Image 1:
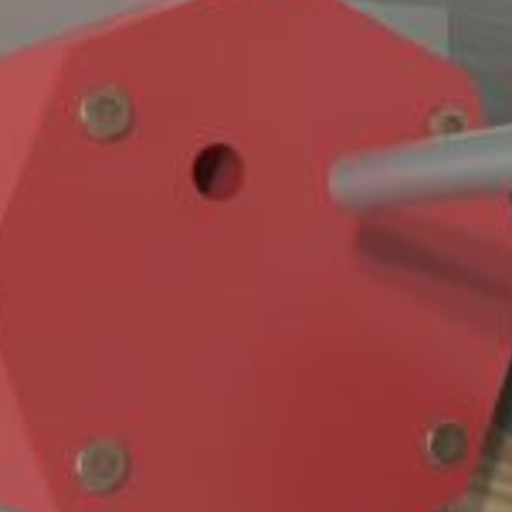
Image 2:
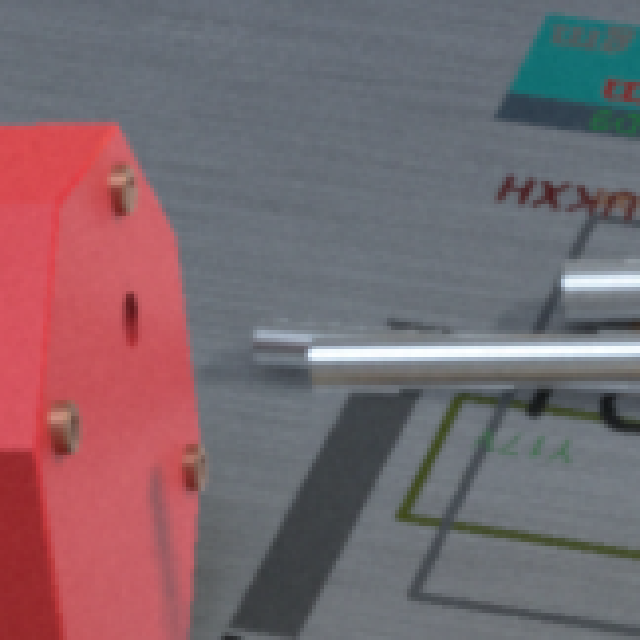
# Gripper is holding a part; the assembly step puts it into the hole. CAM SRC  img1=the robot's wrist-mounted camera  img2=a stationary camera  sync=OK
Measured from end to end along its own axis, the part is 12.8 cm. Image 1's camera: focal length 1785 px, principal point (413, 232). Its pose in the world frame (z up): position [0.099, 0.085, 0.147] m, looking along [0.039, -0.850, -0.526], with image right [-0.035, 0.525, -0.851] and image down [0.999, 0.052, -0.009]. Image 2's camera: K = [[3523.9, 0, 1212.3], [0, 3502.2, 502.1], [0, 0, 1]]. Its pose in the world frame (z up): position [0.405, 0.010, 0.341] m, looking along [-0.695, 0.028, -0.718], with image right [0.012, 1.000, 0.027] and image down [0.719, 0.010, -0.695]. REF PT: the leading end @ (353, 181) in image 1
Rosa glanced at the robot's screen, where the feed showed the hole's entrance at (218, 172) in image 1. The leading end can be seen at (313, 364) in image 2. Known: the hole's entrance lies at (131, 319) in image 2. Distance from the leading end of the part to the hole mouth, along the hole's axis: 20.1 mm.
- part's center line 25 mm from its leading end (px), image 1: (494, 161)
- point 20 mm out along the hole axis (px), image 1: (299, 168)
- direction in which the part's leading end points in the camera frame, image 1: [-0.58, 0.06, 0.81]
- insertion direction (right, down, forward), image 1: [-0.53, -0.01, 0.85]
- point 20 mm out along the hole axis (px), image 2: (304, 316)
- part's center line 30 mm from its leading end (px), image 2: (570, 359)
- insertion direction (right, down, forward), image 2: [-1.00, 0.02, -0.06]
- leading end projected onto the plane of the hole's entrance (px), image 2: (140, 367)
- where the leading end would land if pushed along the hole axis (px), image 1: (269, 184)
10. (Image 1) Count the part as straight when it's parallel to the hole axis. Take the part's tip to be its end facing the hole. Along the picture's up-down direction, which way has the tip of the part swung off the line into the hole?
Downward
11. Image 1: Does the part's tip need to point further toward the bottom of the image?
No
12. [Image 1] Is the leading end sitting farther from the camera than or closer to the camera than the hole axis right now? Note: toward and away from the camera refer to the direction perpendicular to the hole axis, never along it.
farther
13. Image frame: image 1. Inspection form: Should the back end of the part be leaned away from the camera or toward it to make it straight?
The back end should be leaned 4° toward the camera.
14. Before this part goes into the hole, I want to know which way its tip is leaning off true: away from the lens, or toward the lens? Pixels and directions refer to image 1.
Toward the lens
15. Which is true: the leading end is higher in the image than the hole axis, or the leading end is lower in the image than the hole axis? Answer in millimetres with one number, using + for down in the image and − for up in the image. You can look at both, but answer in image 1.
+2
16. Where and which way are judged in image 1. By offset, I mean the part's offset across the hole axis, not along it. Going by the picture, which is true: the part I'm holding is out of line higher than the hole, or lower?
lower
